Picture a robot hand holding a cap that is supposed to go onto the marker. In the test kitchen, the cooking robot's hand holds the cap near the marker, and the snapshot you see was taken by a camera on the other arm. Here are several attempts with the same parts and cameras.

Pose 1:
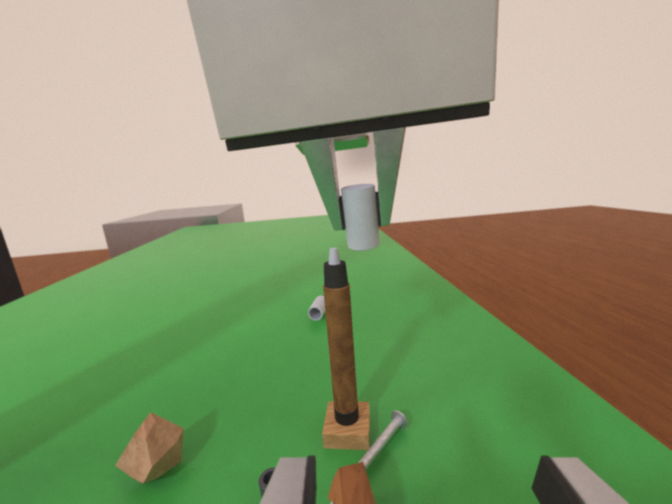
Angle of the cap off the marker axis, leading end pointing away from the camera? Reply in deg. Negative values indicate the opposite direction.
6
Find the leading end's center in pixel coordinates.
(363, 245)
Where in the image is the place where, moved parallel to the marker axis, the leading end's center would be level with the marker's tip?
(363, 247)
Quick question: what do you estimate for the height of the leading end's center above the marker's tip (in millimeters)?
1.4

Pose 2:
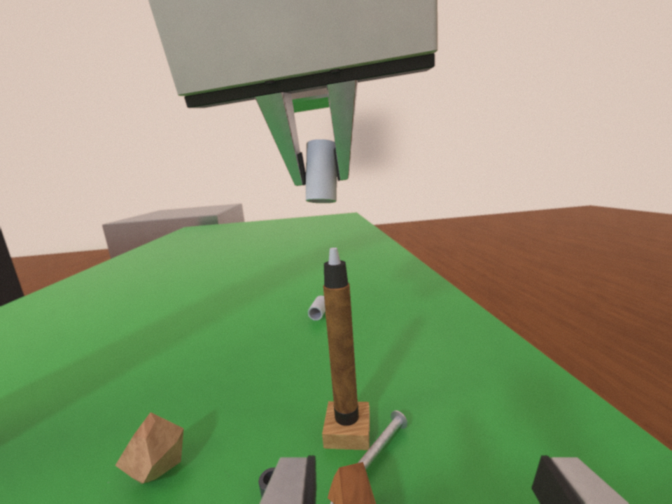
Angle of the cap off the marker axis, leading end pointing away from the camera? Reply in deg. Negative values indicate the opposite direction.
-13
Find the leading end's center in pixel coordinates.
(321, 201)
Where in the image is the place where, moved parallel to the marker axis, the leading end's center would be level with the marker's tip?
(324, 245)
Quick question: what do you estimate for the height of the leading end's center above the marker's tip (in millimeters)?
28.3

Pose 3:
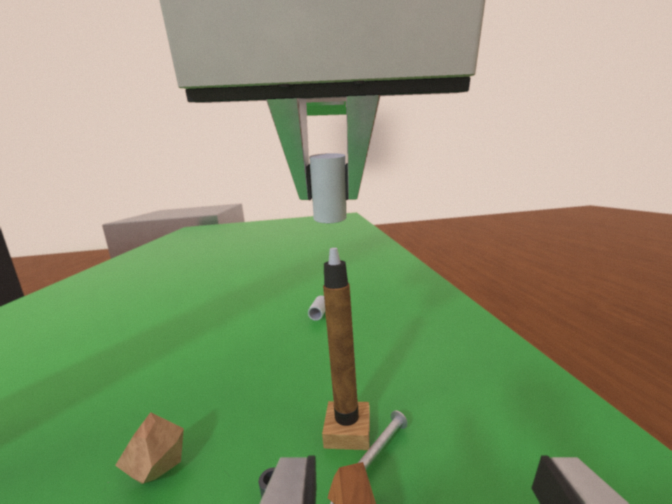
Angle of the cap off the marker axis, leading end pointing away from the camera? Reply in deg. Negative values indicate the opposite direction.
11
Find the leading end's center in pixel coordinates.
(330, 218)
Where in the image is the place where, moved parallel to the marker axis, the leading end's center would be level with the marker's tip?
(332, 250)
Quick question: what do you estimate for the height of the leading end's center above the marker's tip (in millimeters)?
19.5

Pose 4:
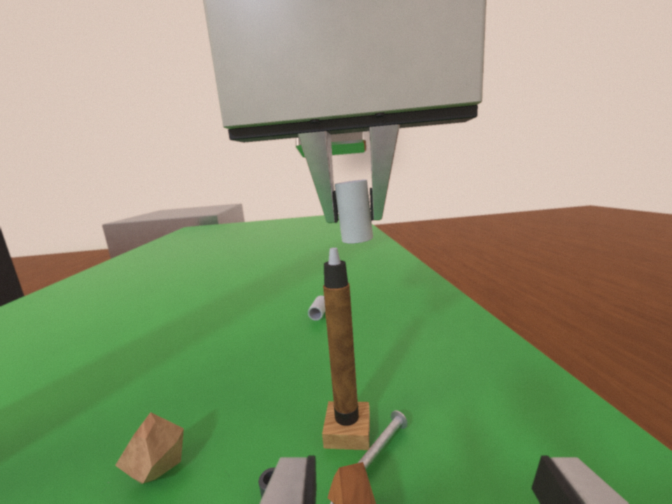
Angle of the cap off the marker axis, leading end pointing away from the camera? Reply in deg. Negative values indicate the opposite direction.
1
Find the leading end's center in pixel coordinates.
(357, 239)
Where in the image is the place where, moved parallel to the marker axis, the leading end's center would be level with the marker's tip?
(358, 245)
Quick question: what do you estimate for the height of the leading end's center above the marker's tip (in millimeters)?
4.0

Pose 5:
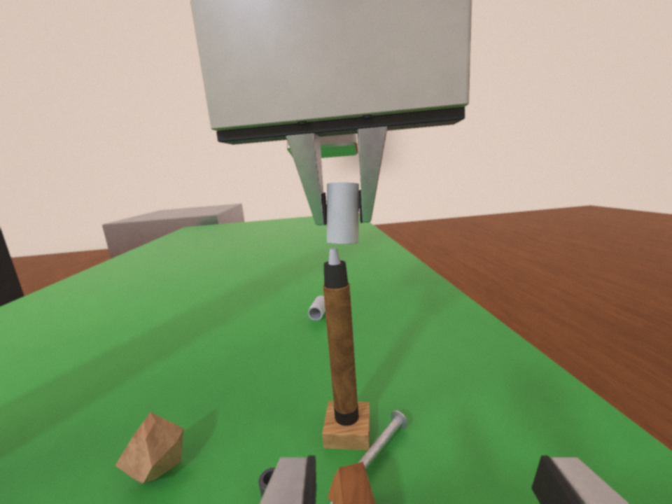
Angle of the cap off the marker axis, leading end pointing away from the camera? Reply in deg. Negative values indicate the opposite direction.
-7
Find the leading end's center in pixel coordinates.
(342, 242)
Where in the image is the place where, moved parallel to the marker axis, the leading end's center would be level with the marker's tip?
(343, 247)
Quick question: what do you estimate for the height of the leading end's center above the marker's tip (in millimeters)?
3.3

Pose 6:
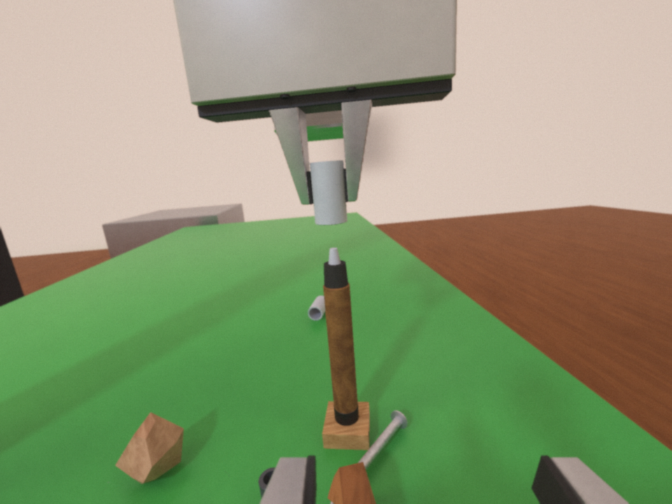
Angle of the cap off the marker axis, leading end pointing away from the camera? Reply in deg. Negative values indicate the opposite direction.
0
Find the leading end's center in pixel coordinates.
(331, 222)
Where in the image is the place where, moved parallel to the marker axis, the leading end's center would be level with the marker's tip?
(333, 248)
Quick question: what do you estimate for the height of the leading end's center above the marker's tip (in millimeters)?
16.2

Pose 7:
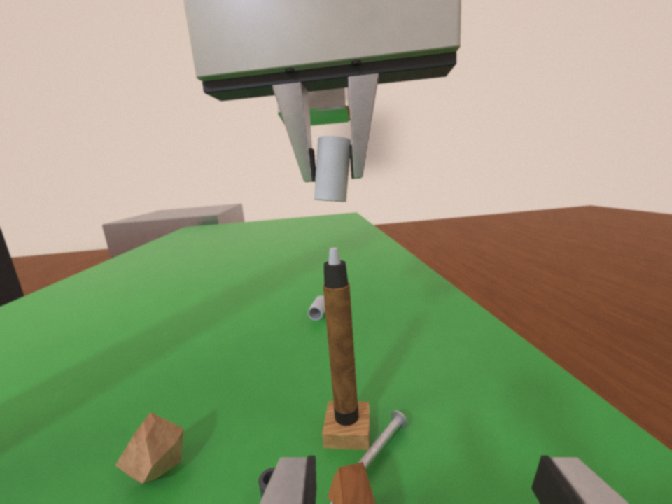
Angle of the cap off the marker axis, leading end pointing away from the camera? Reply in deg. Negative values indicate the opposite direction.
-6
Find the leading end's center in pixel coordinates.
(330, 200)
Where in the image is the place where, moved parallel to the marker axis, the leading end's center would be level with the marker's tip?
(333, 247)
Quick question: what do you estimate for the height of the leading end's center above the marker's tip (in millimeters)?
28.9

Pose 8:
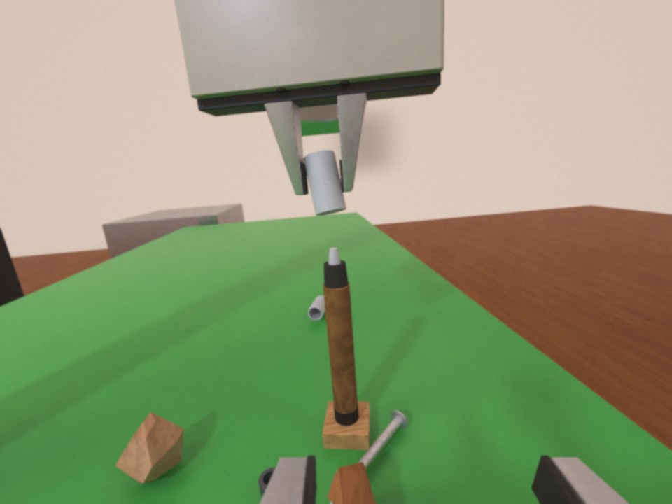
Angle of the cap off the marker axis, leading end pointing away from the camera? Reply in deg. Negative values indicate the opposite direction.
-13
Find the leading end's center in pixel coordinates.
(331, 212)
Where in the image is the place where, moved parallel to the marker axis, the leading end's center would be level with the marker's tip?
(333, 246)
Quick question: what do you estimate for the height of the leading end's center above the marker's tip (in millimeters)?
21.6
